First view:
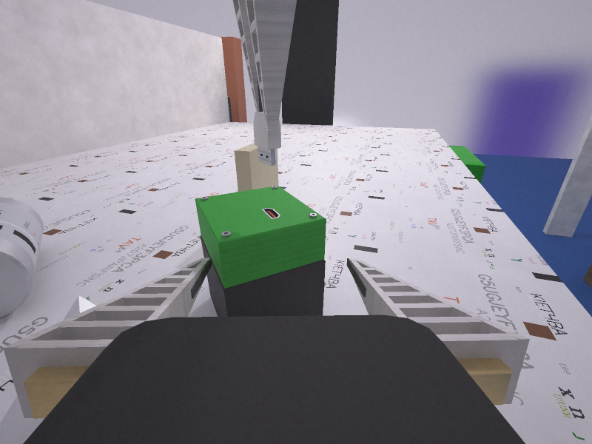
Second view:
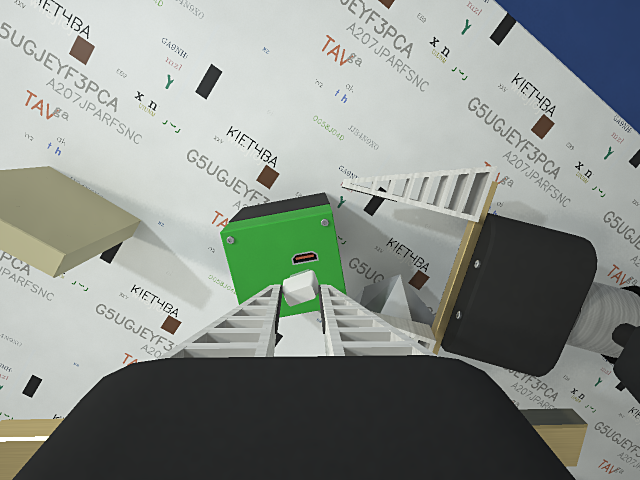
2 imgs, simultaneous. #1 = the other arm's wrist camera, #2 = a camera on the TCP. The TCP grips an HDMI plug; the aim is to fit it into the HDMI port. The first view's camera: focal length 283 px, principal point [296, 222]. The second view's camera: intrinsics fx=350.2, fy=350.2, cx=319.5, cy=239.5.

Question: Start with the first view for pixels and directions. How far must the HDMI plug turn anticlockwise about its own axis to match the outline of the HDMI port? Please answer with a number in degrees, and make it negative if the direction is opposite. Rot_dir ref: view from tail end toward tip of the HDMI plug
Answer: -9
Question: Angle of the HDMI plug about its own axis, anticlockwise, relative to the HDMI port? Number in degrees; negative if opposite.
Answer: 9
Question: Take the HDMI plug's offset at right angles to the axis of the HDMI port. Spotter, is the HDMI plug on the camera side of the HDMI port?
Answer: No
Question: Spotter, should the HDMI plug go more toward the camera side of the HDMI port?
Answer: Yes
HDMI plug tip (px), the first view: [268, 163]
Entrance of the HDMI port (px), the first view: [271, 212]
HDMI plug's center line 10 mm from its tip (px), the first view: [267, 144]
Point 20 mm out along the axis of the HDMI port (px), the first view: [270, 180]
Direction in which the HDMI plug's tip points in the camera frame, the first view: [0.00, 0.91, 0.42]
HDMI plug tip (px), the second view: [301, 275]
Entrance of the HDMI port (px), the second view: [304, 257]
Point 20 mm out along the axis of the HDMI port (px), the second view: [304, 268]
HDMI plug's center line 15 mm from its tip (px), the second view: [300, 286]
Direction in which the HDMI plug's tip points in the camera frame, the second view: [-0.03, -0.25, 0.97]
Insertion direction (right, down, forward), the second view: [-0.04, -0.26, 0.96]
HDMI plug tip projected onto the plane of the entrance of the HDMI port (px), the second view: [301, 258]
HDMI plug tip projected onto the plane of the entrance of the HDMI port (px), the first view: [270, 211]
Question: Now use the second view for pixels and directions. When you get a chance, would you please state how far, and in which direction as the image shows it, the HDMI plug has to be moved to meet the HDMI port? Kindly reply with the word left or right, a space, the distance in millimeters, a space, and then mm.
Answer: right 1.9 mm
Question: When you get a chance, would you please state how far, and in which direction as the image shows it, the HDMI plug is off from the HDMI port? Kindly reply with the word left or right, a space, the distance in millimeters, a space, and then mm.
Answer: left 1.9 mm
